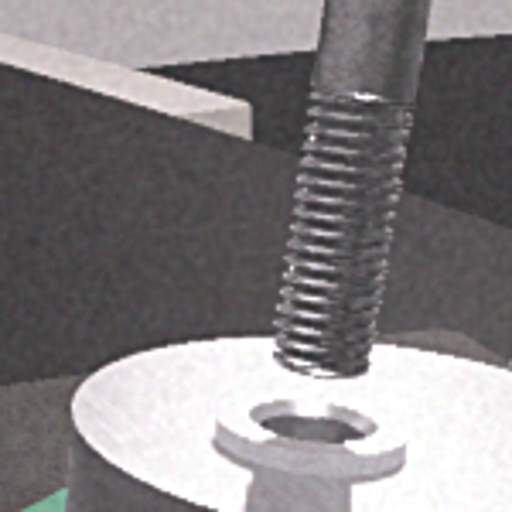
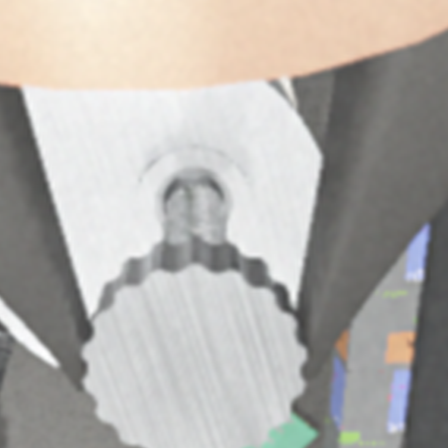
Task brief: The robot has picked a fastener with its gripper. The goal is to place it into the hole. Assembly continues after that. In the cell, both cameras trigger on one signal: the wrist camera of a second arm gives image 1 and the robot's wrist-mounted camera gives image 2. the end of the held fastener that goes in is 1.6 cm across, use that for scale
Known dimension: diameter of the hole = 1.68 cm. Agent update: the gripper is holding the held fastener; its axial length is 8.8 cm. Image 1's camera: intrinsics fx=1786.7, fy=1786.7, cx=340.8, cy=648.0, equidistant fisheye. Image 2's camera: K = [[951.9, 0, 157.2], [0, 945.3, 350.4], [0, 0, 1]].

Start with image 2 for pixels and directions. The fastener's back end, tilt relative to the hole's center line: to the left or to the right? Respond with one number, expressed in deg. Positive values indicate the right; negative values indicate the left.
-2

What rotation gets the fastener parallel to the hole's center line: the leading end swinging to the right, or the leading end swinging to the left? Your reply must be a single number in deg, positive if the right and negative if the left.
-2

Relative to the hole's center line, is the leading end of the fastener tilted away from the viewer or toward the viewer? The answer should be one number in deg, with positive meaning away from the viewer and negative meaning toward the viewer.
1
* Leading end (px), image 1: (320, 364)
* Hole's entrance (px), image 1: (313, 420)
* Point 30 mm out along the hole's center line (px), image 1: (336, 234)
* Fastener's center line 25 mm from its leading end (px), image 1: (344, 209)
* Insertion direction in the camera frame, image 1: [-0.12, 0.89, 0.43]
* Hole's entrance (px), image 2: (193, 205)
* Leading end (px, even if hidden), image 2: (195, 213)
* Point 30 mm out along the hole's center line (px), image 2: (196, 245)
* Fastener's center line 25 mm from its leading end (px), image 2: (194, 246)
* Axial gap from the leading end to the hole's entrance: 9 mm
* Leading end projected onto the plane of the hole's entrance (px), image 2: (194, 202)
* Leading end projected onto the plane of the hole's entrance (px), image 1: (313, 421)
